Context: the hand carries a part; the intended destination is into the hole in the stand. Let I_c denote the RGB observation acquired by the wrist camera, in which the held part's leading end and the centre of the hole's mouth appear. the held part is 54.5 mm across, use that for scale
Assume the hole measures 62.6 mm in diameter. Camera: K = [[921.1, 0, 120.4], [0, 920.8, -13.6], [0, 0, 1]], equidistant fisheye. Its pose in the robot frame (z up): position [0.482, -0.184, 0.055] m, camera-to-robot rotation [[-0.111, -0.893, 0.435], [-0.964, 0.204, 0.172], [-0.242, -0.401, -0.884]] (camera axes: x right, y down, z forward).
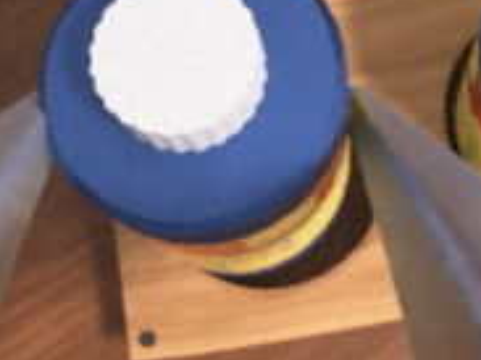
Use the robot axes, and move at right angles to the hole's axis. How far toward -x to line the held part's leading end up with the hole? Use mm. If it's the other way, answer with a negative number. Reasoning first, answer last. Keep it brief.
Move to the right ≈ 5.8 mm, along [-0.11, -0.99, 0.00]
Move toward the bottom of the picture ≈ -1.8 mm, along [-0.99, 0.11, 0.00]
x: 5.8 × -0.11 + -1.8 × -0.99 = 1.1 mm
Answer: -1.1

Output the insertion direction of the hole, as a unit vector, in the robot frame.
[0.00, 0.00, -1.00]

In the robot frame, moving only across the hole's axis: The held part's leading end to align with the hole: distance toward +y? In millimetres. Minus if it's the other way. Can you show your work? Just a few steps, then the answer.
Move to the right ≈ 5.8 mm, along [-0.11, -0.99, 0.00]
Move toward the bottom of the picture ≈ -1.8 mm, along [-0.99, 0.11, 0.00]
y: 5.8 × -0.99 + -1.8 × 0.11 = -5.9 mm
Answer: -5.9

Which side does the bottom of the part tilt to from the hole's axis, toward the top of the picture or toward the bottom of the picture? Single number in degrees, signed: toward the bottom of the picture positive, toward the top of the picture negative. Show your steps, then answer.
Bottom at [240, 168]
50 mm back along its center line: [211, 118]
If it were straight, that would be at [209, 114]
The difference has a component of 3.9 px toward the bottom of the picture
At about 4.8 px/mm, that's 3.9 / 4.8 = 0.8 mm
Its back end leans asin(0.8 / 50) = 1° that way, so its bottom points toward the top of the picture
Answer: -1

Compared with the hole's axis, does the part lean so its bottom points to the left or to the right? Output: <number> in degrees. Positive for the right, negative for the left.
0

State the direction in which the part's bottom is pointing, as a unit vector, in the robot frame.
[0.02, 0.00, -1.00]

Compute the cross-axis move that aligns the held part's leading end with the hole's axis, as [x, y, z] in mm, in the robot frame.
[1.1, -6.0, 0.0]

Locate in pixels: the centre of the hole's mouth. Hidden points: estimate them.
[267, 172]

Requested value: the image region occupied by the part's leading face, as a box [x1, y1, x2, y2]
[141, 73, 340, 268]

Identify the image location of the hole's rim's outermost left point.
[152, 180]

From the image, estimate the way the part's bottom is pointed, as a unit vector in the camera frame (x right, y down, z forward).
[0.24, 0.39, 0.89]

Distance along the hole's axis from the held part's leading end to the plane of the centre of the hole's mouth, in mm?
Can't tell exactly when looking along the axis: probably 11 to 37 mm. A side view would help.

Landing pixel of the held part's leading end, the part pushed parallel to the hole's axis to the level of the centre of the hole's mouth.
[246, 180]

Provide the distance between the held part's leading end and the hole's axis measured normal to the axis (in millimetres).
6.1 mm
